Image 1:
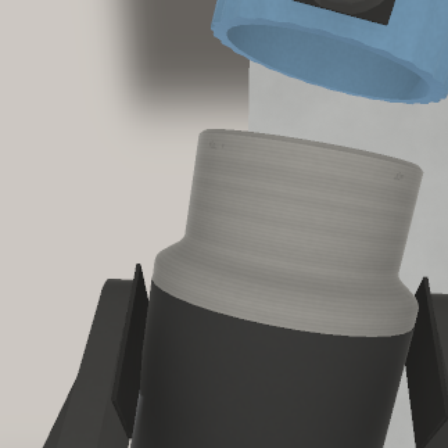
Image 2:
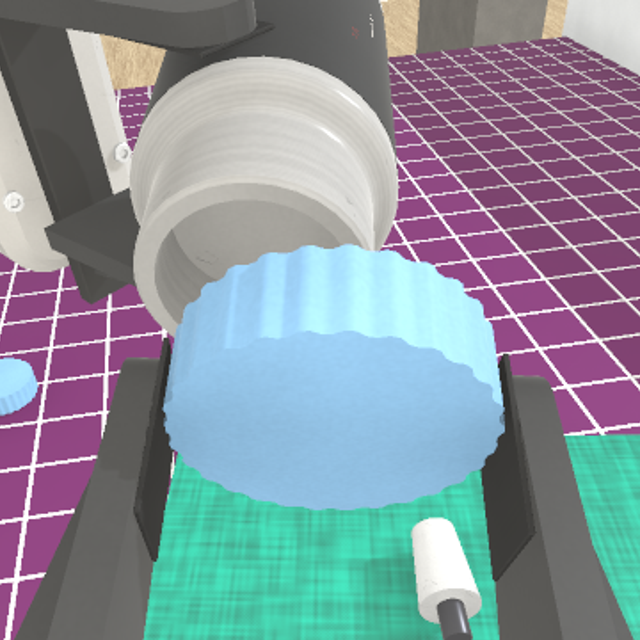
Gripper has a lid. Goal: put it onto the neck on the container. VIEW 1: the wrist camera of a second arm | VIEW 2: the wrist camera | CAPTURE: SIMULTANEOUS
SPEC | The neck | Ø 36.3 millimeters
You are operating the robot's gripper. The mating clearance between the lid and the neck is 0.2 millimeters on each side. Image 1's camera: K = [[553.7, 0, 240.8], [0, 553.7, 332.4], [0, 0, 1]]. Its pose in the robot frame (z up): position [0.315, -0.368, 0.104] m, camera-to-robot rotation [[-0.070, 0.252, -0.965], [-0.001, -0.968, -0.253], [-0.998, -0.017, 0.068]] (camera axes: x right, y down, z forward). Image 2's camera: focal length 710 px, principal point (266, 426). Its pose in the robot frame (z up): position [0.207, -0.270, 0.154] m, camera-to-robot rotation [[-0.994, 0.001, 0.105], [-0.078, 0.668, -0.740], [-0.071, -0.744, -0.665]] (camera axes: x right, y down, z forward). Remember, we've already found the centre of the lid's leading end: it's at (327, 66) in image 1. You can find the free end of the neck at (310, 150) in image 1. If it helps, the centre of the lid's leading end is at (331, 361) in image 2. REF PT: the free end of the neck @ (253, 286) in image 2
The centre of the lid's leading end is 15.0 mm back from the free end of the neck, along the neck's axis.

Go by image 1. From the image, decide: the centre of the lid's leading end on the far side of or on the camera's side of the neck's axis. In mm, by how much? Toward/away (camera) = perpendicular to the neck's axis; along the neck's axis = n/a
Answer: 11.7 mm to the far side

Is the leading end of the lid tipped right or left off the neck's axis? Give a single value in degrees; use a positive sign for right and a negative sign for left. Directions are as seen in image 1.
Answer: -6.3

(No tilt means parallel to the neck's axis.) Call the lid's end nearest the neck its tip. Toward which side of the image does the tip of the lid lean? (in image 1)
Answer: Left
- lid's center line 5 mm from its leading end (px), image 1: (336, 35)
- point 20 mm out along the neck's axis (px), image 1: (336, 14)
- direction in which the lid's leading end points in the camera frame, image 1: [-0.27, 0.92, 0.27]
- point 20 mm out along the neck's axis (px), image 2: (241, 386)
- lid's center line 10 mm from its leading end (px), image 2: (329, 423)
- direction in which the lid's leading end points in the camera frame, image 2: [0.06, -0.85, 0.53]
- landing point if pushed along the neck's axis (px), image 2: (331, 287)
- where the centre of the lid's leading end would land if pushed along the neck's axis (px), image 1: (310, 154)

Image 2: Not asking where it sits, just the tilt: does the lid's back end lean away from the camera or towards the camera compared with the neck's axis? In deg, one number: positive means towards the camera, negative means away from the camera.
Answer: -6.3

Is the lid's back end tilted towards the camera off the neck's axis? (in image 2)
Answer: no

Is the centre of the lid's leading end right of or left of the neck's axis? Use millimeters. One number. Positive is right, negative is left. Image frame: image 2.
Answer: +11.7

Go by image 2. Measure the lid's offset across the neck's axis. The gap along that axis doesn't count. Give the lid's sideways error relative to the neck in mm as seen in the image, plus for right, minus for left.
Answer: +11.7 mm

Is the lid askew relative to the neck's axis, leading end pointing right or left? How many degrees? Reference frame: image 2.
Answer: 0.3° left
